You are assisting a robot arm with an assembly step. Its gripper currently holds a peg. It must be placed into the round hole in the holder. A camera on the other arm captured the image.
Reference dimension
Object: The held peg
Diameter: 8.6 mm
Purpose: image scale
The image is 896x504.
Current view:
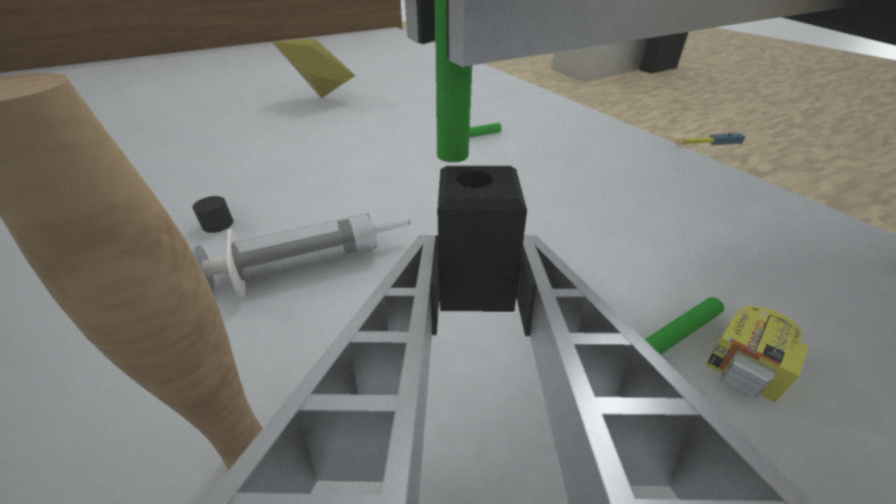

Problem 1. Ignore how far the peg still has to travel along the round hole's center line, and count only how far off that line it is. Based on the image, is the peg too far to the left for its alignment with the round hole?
Yes
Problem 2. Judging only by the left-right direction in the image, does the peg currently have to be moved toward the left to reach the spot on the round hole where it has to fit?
No
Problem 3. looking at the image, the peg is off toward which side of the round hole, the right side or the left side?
the left side
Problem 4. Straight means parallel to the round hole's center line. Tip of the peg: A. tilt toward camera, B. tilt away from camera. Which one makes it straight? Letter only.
A
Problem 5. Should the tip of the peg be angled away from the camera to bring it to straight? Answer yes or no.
no
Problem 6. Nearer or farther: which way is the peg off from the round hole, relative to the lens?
Farther
